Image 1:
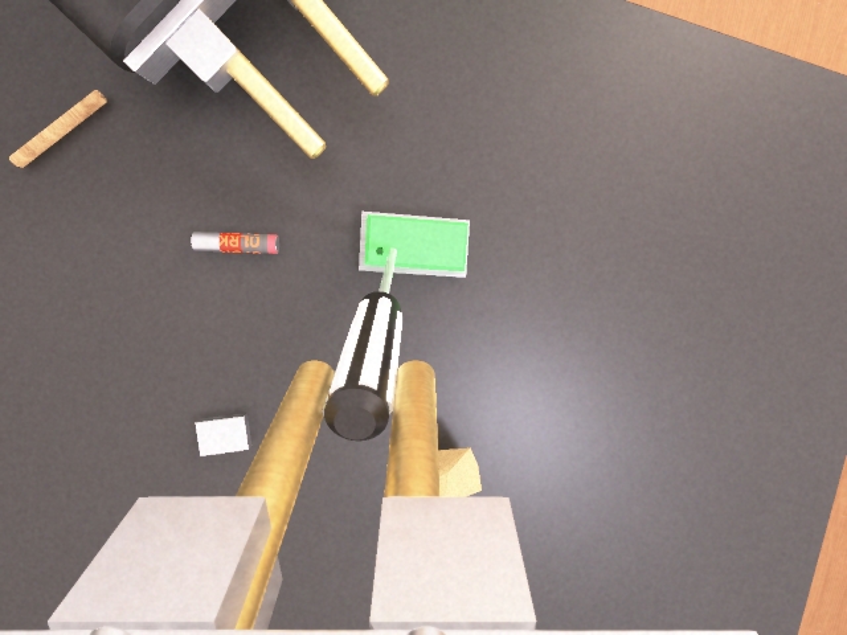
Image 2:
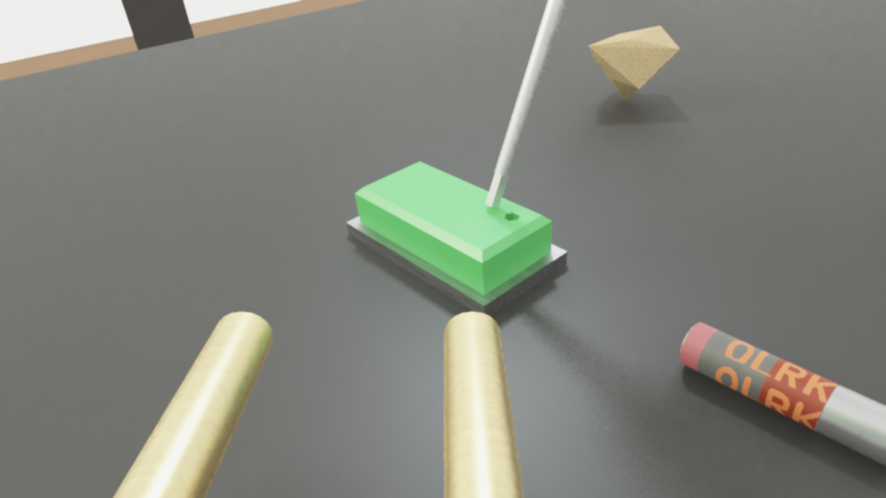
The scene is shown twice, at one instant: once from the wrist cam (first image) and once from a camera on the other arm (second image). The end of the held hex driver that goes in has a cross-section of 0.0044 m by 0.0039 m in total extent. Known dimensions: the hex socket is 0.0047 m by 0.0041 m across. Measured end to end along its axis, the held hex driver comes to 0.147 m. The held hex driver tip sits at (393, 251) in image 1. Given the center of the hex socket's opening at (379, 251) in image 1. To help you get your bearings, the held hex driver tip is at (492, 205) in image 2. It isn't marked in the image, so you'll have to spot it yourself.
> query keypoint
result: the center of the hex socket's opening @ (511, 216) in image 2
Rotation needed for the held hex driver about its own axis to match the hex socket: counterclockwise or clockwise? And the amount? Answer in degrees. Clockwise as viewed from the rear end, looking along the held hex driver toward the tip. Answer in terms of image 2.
Unclear from this view: probably between 16° clockwise and 13° counterclockwise. A closer look or another angle would help.
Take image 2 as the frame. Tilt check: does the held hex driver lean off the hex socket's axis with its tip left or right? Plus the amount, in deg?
Left, 19°
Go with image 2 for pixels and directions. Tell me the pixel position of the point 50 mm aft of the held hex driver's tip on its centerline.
(548, 27)
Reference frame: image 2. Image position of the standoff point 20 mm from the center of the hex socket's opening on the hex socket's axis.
(510, 150)
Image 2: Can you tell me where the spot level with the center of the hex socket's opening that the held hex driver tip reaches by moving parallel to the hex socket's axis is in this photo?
(492, 208)
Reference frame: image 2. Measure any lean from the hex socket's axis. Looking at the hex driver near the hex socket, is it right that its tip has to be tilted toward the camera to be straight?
No
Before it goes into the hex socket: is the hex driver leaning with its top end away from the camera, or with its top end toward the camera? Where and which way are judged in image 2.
away
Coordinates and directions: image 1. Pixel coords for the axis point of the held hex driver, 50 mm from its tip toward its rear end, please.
(385, 283)
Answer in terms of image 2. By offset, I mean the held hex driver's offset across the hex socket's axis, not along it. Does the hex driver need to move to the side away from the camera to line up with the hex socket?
No
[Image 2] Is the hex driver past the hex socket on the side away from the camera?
Yes
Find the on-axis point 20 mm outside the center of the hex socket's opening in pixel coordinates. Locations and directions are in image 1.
(380, 248)
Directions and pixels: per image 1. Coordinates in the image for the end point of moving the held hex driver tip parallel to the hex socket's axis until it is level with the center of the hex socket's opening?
(392, 251)
